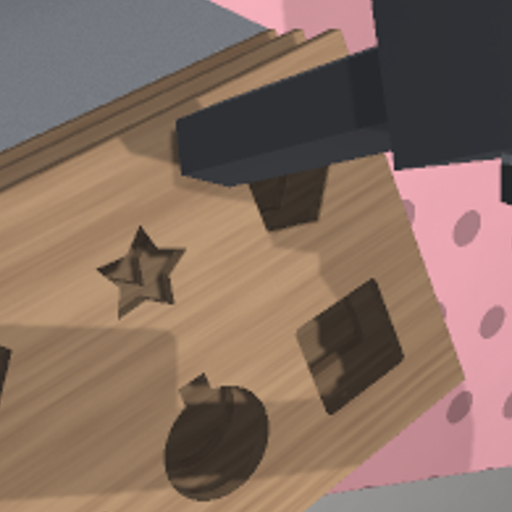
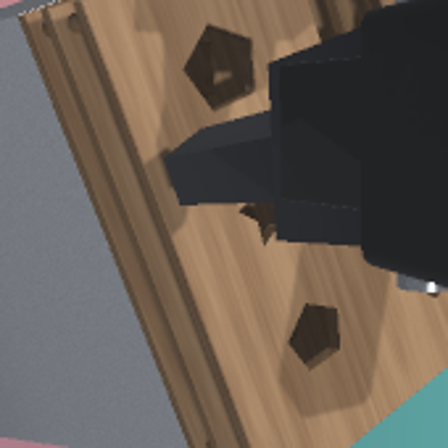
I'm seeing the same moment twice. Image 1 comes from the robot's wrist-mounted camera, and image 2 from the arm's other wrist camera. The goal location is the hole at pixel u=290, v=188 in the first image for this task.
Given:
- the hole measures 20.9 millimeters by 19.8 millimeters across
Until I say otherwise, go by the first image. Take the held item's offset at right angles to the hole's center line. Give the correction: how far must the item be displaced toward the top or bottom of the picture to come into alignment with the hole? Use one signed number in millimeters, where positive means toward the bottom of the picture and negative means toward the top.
+4.5 mm
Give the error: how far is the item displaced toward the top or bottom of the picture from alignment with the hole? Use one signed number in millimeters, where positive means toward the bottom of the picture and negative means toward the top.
-4.5 mm
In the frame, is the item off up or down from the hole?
up
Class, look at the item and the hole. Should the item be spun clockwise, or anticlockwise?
anticlockwise
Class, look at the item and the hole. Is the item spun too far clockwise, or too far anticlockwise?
clockwise
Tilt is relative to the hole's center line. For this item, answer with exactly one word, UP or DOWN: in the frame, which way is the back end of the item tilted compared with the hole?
UP
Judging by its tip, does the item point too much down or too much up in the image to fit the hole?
down
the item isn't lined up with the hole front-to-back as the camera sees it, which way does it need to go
back, away from the camera
